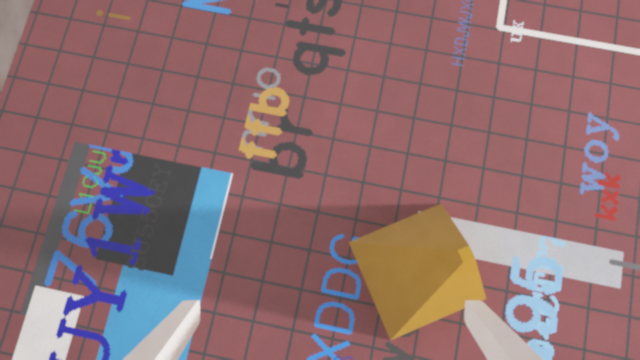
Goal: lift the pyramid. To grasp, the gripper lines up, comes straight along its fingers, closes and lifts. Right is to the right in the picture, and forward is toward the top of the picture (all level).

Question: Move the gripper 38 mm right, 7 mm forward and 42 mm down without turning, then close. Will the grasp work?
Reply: Yes

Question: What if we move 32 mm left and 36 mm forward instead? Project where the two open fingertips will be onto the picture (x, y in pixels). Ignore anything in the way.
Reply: (92, 179) and (341, 177)

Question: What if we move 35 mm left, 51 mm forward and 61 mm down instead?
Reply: (155, 176) and (330, 175)
